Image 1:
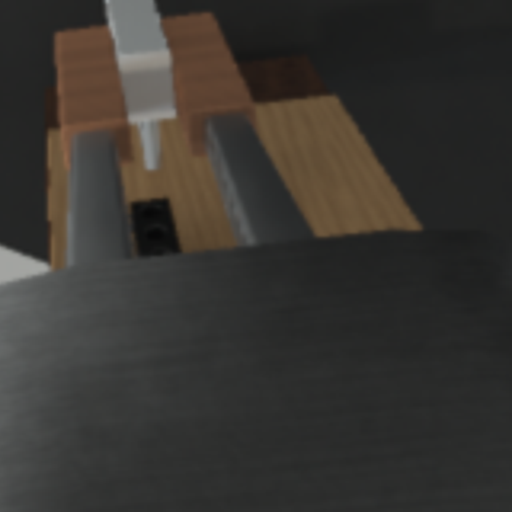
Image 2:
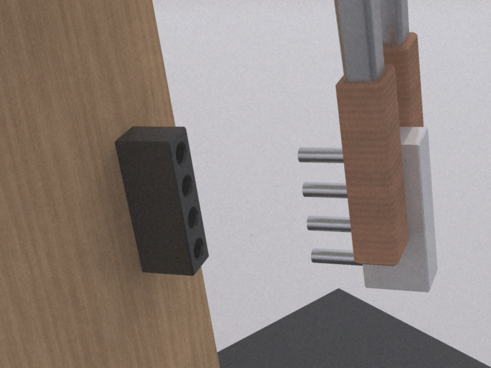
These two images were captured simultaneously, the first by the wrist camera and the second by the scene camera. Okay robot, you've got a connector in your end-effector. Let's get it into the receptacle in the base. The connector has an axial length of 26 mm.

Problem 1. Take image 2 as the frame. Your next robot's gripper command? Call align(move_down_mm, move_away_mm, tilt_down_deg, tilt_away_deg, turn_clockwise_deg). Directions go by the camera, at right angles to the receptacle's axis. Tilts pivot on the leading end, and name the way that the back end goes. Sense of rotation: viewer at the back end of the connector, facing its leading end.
align(0.2, 0.3, 0, 0, 0)
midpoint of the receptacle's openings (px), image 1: (157, 243)
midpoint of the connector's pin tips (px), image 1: (146, 132)
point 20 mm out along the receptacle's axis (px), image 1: (149, 164)
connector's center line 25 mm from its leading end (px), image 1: (134, 20)
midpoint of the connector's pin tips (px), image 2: (306, 206)
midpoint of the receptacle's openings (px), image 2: (190, 202)
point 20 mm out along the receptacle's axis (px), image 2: (273, 205)
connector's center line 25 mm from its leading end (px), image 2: (423, 210)
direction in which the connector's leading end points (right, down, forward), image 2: [-0.92, -0.03, 0.39]
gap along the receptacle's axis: 27.6 mm
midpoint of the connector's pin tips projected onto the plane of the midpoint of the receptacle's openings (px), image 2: (189, 201)
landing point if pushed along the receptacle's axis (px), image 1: (158, 244)

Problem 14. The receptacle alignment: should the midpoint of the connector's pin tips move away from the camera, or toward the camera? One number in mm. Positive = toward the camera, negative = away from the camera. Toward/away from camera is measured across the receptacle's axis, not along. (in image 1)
-0.3
